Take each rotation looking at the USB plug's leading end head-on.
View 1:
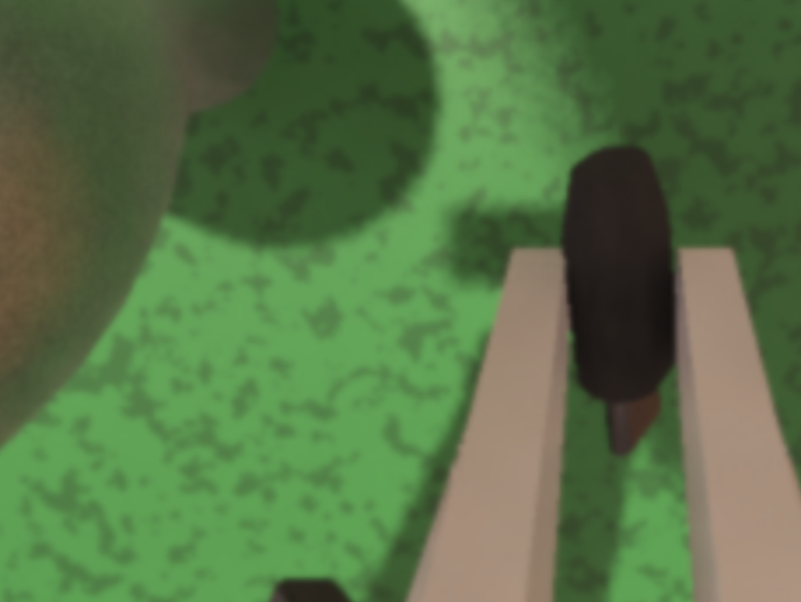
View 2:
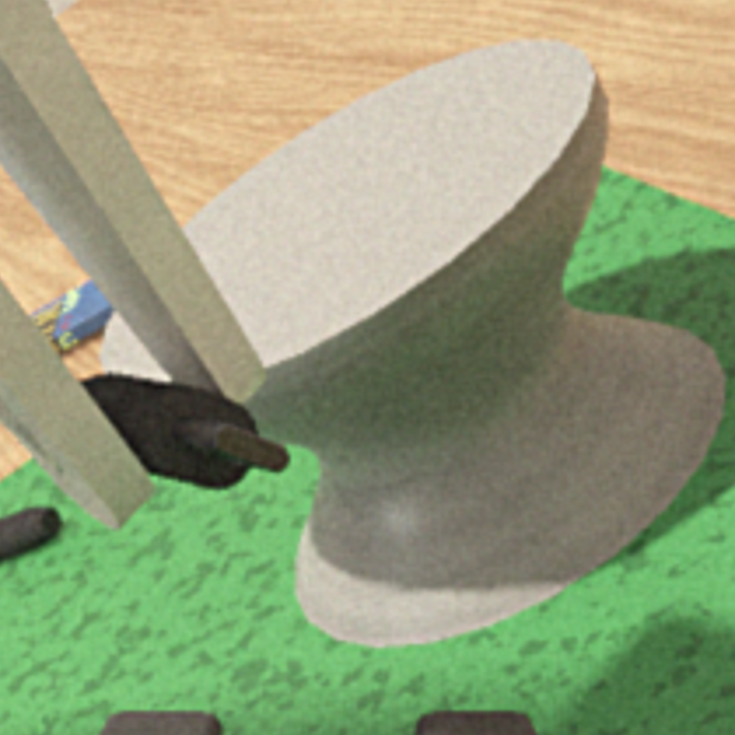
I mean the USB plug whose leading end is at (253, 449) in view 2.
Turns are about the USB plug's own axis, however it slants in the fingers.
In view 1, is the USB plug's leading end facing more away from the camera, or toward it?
Away
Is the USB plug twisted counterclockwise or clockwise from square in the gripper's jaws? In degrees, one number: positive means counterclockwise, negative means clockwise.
28
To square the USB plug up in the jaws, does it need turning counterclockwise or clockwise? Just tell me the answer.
Clockwise
